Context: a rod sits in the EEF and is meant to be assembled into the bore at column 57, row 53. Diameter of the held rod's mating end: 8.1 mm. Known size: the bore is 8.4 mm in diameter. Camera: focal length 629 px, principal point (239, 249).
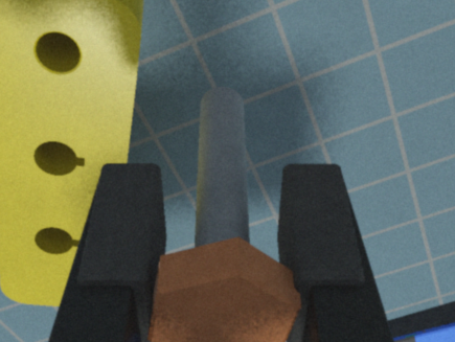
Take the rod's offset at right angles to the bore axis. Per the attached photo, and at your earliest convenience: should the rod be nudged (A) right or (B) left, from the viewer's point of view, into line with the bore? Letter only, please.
B

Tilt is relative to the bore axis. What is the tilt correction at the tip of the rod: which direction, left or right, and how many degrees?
Left, 3°
